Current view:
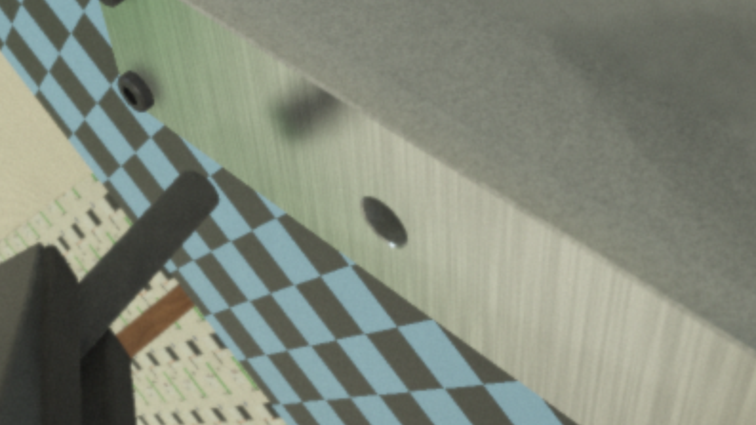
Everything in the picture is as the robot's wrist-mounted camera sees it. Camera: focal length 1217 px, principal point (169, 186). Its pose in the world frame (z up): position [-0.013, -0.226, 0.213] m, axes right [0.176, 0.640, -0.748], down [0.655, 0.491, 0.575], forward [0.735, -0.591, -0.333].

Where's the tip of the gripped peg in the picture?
(199, 189)
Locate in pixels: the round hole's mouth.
(383, 222)
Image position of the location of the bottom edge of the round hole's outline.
(402, 245)
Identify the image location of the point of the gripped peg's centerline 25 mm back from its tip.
(89, 308)
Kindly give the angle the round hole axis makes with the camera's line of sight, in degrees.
64°
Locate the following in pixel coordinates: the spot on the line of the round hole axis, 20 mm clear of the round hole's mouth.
(268, 319)
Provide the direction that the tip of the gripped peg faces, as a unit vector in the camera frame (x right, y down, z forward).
[0.58, -0.62, 0.53]
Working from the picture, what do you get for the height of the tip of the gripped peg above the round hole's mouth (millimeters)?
8 mm
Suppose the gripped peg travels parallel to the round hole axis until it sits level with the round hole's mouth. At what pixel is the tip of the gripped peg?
(242, 155)
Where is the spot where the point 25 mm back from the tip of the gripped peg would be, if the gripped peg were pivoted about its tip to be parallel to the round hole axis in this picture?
(61, 296)
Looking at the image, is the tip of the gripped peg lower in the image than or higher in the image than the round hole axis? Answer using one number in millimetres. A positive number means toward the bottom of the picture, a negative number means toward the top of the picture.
-19
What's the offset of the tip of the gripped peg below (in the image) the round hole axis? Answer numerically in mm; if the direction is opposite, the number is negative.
-19
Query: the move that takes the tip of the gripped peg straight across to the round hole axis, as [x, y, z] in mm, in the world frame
[-7.1, 27.6, 0.0]
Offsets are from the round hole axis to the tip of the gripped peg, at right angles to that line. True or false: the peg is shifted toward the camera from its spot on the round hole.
False
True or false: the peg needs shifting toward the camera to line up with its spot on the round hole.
True
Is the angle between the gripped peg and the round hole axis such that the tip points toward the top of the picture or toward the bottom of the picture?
up
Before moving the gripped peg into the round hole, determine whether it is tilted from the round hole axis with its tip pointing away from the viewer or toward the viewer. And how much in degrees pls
away, 12°
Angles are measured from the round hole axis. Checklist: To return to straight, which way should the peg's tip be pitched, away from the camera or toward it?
The tip should be pitched 12° toward the camera.
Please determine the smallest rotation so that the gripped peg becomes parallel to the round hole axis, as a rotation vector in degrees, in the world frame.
[14, 5, 0]
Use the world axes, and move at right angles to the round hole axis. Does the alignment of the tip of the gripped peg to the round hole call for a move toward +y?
yes
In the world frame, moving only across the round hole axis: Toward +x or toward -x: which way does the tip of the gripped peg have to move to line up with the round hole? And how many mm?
-x, 7 mm
